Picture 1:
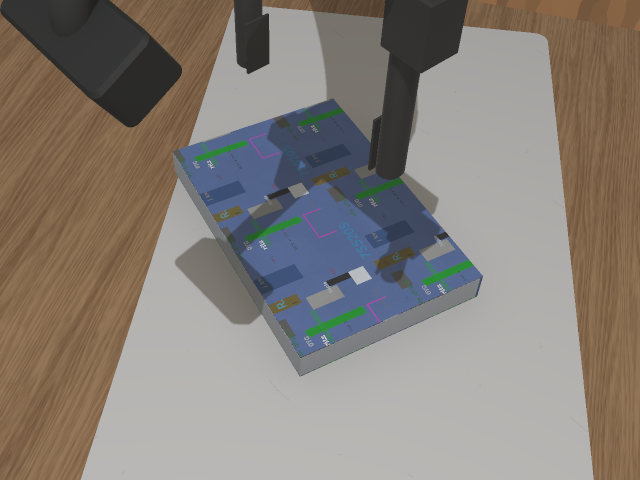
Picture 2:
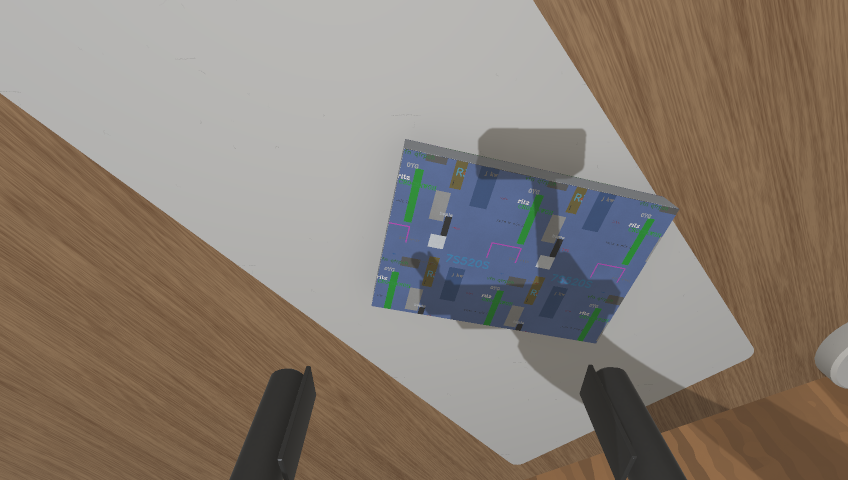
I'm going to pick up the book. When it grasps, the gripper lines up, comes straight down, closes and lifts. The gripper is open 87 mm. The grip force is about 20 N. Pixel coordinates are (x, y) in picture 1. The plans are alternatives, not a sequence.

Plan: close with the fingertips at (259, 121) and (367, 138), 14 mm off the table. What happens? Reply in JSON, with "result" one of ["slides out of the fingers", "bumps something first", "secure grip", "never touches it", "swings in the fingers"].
{"result": "slides out of the fingers"}

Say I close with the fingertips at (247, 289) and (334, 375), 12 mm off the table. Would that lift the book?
No
